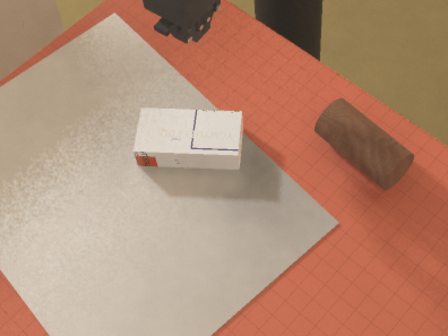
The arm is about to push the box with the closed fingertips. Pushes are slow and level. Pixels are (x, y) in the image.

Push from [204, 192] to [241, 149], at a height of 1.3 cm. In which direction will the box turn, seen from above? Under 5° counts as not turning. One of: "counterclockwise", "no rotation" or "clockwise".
counterclockwise
